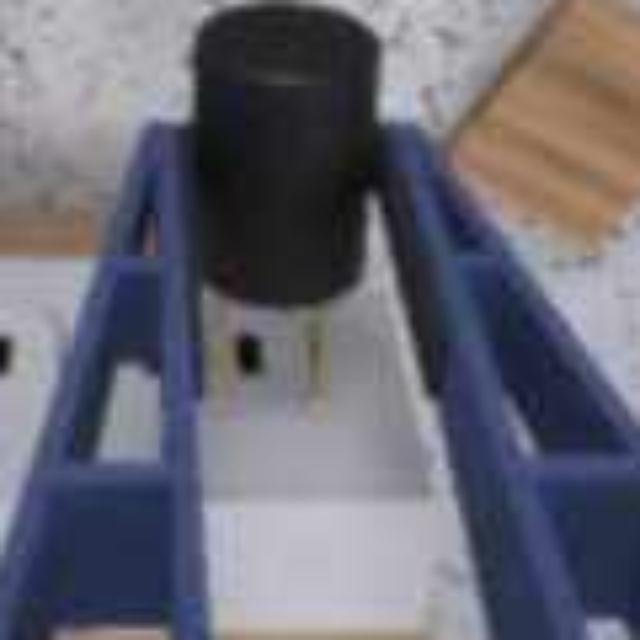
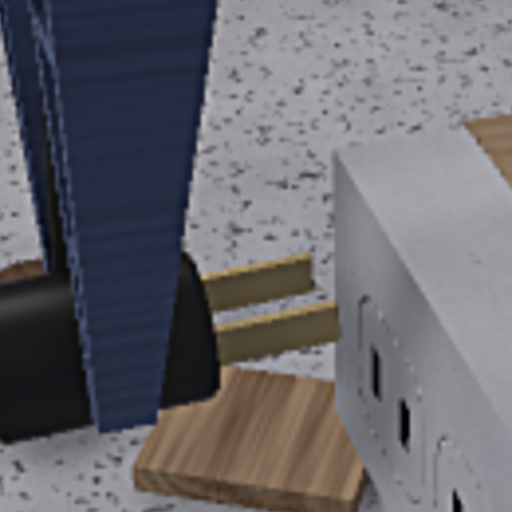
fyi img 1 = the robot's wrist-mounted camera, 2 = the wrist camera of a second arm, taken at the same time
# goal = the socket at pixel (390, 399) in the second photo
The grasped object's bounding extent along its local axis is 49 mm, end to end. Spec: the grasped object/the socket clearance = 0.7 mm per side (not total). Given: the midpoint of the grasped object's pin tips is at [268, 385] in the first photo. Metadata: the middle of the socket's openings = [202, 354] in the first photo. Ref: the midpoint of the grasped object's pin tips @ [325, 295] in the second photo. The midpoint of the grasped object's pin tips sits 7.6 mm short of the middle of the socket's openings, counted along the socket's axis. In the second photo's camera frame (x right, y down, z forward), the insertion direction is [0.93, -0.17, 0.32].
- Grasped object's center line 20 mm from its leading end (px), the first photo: [276, 251]
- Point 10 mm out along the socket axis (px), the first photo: [204, 294]
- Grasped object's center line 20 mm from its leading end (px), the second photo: [190, 324]
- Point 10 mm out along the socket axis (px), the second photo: [325, 412]
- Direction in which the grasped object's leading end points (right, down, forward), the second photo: [0.94, -0.20, 0.29]
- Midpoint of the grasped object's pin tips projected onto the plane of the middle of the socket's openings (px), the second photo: [375, 286]
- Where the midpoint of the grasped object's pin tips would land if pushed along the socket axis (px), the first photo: [266, 432]

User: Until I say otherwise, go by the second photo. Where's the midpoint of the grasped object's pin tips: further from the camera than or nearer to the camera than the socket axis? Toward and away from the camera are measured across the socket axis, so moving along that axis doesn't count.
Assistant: Nearer

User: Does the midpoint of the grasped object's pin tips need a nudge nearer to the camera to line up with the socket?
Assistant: No

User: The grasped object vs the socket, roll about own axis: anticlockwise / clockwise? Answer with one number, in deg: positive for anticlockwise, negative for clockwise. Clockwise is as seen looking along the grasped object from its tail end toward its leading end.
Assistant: 0

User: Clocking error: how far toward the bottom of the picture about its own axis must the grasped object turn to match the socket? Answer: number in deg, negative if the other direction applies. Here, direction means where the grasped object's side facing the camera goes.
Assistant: 0

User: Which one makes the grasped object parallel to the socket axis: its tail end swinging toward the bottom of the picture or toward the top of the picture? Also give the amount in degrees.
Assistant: 1 degree up

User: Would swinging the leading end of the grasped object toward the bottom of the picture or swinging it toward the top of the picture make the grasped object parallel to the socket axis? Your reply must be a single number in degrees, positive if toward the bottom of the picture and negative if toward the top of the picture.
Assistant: +1

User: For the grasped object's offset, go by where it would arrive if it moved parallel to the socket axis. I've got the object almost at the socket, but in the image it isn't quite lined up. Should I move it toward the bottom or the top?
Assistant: bottom

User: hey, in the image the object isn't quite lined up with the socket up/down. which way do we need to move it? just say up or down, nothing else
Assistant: down
